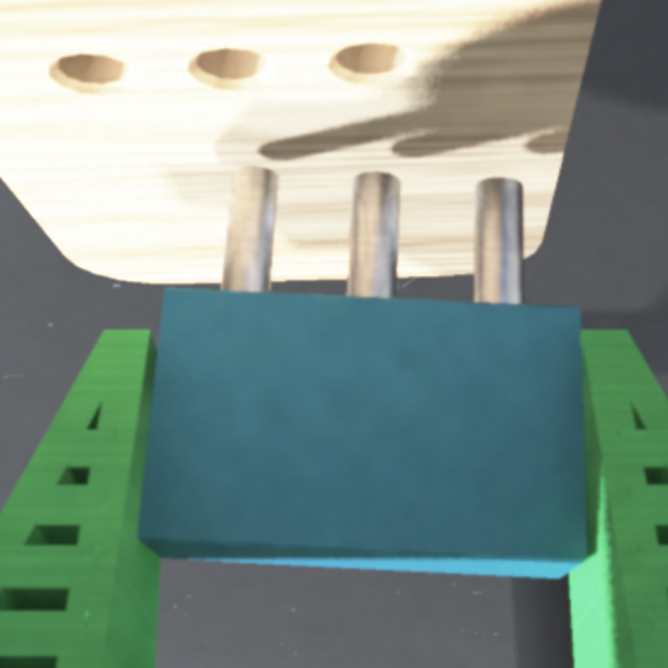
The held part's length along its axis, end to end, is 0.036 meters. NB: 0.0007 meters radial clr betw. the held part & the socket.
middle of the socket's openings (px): (231,69)
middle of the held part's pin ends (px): (376,180)
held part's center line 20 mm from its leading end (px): (368,380)
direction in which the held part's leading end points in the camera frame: [0.05, -0.92, 0.39]
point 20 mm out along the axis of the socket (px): (224,293)
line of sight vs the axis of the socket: 62°
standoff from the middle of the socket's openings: 2.7 mm
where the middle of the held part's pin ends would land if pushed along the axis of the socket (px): (376,155)
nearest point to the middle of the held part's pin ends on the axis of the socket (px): (230,98)

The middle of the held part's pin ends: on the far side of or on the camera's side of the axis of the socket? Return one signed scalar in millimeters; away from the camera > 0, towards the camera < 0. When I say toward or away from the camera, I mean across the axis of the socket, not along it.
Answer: +17.6

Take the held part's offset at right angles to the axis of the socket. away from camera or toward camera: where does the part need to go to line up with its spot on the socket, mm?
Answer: toward camera, 17.6 mm

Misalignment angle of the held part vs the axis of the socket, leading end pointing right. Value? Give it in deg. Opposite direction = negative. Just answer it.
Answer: +3

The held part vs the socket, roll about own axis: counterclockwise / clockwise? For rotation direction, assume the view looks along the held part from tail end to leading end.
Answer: clockwise
